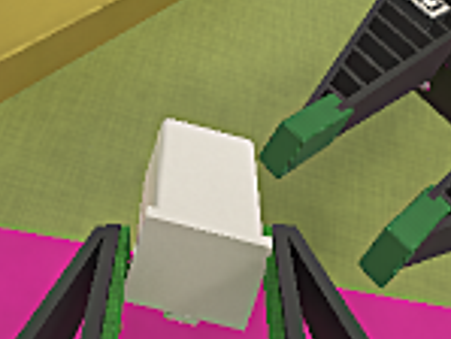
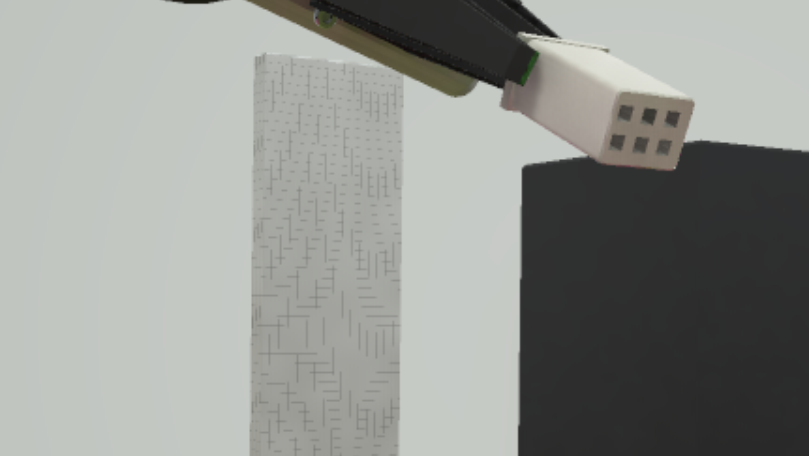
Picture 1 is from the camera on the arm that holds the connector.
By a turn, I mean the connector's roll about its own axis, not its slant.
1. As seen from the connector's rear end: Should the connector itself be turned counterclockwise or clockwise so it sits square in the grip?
Counterclockwise

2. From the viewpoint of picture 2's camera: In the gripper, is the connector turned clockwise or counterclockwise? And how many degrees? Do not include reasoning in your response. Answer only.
16° counterclockwise

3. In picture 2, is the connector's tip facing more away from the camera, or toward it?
Toward

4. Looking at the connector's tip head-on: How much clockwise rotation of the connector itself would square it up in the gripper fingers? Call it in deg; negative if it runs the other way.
16

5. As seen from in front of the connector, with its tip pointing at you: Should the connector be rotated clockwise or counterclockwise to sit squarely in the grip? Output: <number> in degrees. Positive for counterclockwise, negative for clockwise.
-16
